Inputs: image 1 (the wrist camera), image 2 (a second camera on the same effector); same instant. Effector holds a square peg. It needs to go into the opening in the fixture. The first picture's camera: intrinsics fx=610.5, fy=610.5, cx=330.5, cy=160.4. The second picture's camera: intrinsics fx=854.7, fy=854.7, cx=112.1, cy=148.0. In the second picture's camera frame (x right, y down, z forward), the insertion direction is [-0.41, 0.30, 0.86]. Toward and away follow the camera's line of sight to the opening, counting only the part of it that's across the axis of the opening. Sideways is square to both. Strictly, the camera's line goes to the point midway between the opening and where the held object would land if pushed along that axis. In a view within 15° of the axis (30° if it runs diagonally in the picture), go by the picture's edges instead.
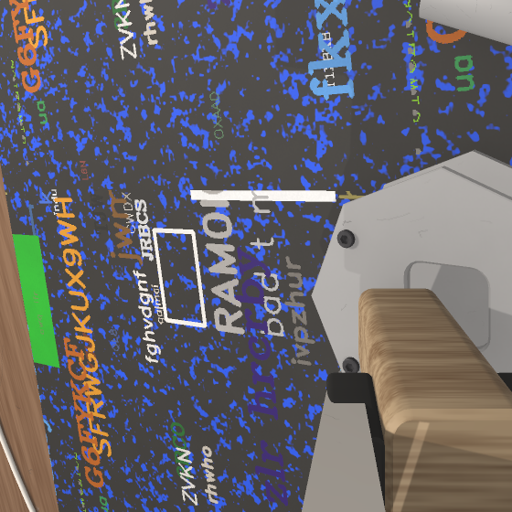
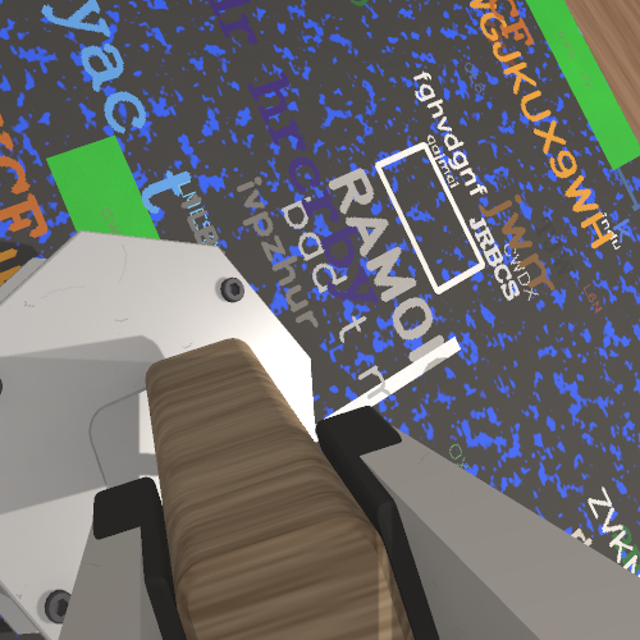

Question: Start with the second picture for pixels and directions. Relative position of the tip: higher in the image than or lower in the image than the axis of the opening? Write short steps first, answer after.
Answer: Tip at (209, 401), opening at (156, 452)
Gap along the axis ≈ 6.4 mm
Pushed straight in, it lands at (194, 402)
Its miss has a component of 48.4 px up in the image
Scale that way ≈ 4.99 px/mm
Offset = 48.4 / 4.99 = 9.7 mm
So: Higher
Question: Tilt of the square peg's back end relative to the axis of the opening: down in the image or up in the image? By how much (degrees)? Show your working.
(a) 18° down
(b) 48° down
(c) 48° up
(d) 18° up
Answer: Tip at (209, 401)
50 mm back along its center line: (247, 499)
If it were straight, that would be at (369, 387)
The difference has a component of 107.4 px down in the image
At about 6.89 px/mm, that's 107.4 / 6.89 = 15.6 mm
Its back end leans asin(15.6 / 50) = 18° that way, so its tip points up in the image
So: a
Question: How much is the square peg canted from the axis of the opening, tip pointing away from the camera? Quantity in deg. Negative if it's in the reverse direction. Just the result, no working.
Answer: 25
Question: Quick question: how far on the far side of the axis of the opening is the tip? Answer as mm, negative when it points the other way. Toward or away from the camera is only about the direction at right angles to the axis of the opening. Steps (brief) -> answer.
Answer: The second picture: tip at (209, 401), opening at (156, 452)
The first picture: tip at (397, 327), opening at (445, 306)
Let g be the gap along the axis, d the offset away from the second picture's camera, and s the offset downward in the second picture
s ≈ -9.7 mm
In the second picture it looks 11.1 mm out along the axis: 0.45 g + 0.89 d + 0.05 s = 11.1
In the first picture it looks -6.4 mm across the axis (right is positive): -0.95 d - 0.3 s = -6.4
Solving: g = 6.4 mm, d = 9.8 mm
So: 9.8
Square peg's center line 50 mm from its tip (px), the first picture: (423, 391)
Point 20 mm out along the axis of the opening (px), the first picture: (421, 334)
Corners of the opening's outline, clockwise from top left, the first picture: (405, 261), (487, 272), (487, 354), (407, 338)
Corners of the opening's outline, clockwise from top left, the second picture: (85, 417), (182, 374), (223, 485), (127, 537)
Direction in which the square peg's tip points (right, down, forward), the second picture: [0.00, 0.00, 1.00]
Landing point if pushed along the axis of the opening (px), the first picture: (405, 318)
